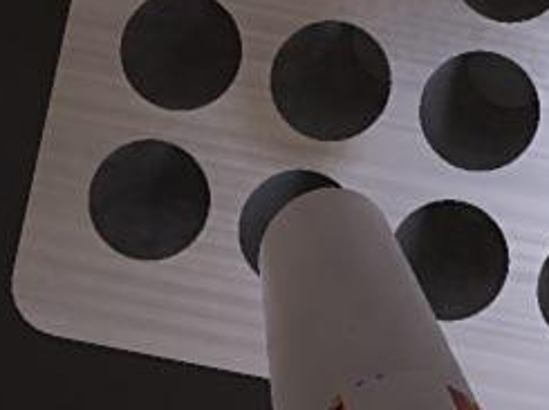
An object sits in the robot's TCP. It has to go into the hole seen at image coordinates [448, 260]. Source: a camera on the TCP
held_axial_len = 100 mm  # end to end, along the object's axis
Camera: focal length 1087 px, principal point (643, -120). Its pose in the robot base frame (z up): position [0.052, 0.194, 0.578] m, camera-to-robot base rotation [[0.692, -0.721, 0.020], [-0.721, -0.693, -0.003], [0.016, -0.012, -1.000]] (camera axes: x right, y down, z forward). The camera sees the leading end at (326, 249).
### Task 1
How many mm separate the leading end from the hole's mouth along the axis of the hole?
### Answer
28 mm

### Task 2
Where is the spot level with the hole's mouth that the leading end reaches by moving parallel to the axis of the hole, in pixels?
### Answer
(382, 181)

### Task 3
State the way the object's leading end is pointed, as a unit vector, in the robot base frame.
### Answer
[-0.24, 0.25, -0.94]

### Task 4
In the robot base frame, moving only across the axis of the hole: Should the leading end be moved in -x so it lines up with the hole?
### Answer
Yes

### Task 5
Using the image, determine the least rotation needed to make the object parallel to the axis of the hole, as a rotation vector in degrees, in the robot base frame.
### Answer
[-15, -14, 0]

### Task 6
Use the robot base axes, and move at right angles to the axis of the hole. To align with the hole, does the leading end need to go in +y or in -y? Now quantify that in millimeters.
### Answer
-y, 14 mm

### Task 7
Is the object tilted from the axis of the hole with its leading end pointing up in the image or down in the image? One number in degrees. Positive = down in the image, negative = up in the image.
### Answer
0

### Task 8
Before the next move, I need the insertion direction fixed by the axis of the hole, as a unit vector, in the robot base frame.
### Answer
[0.00, 0.00, -1.00]

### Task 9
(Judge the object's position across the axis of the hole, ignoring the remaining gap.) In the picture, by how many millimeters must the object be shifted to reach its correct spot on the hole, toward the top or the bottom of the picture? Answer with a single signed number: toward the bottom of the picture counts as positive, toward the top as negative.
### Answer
+11 mm

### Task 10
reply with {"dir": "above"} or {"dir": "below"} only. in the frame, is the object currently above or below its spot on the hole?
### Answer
{"dir": "above"}

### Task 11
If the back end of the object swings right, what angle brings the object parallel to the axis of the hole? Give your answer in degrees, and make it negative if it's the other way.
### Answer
-20
